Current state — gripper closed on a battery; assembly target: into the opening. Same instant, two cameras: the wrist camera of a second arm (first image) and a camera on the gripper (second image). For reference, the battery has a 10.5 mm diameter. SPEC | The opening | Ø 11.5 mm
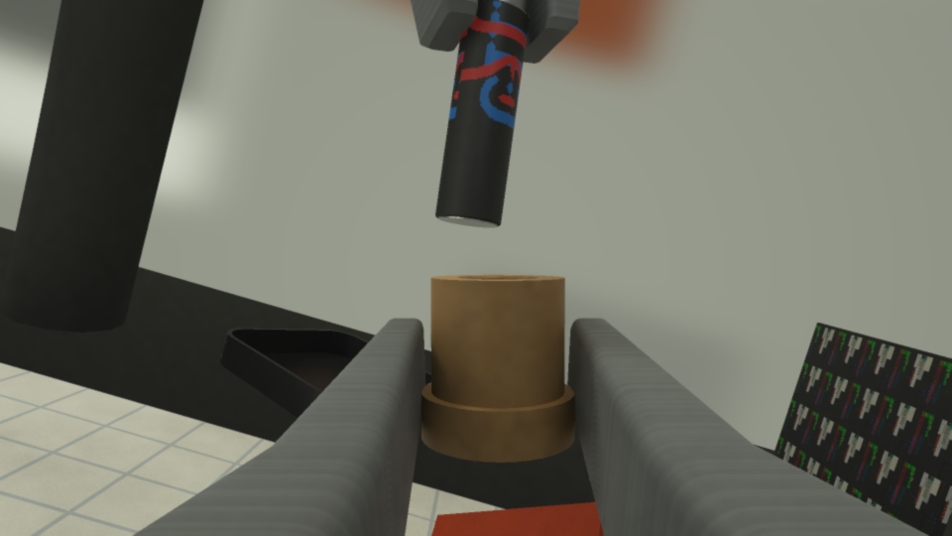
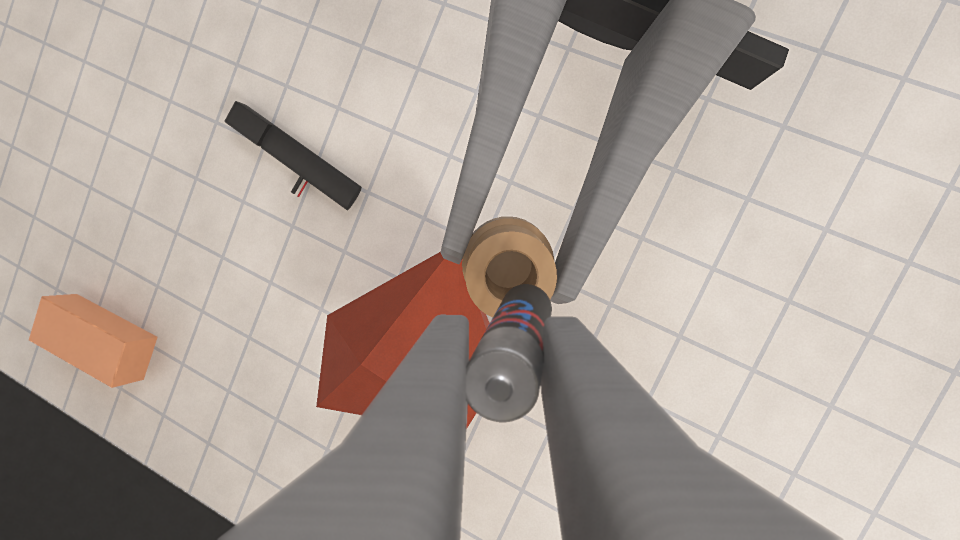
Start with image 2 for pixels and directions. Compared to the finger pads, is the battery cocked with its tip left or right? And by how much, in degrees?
right, 9°
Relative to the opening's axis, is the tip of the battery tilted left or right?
right
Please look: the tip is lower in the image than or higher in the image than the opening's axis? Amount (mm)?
lower, 5 mm
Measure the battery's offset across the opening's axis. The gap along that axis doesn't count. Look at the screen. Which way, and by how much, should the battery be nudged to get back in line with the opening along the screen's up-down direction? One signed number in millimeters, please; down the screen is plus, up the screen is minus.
-5 mm
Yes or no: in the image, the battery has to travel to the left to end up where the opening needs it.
Yes
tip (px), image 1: (467, 222)
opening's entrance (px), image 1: (497, 277)
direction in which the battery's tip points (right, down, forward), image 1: [-0.14, 0.99, -0.03]
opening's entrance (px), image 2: (511, 277)
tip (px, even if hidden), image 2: (526, 308)
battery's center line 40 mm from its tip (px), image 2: (503, 375)
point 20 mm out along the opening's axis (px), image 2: (515, 296)
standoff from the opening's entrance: 8 mm
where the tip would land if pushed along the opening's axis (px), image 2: (524, 299)
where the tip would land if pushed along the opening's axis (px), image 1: (467, 276)
